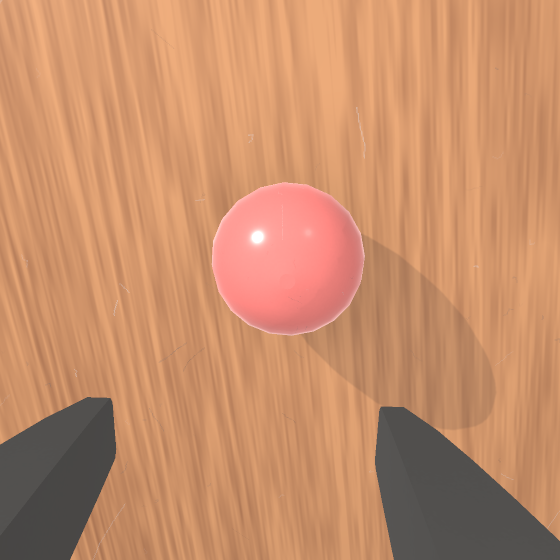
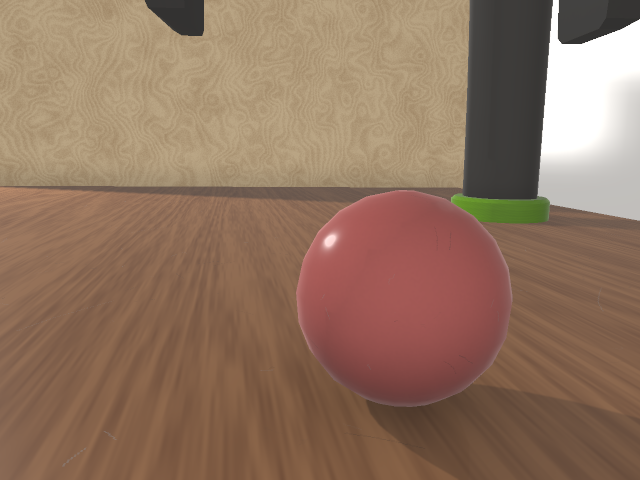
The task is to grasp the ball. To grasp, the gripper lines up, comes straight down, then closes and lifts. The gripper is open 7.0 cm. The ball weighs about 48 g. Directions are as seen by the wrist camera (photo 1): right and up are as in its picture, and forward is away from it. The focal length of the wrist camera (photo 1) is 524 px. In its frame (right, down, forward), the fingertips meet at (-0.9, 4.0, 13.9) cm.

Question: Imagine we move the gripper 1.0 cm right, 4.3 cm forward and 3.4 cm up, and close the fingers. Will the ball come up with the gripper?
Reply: Yes

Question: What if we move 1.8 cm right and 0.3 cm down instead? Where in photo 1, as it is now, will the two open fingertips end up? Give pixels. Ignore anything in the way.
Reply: (180, 437) and (443, 446)

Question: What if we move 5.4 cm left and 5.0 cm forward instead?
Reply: (9, 387) and (202, 393)
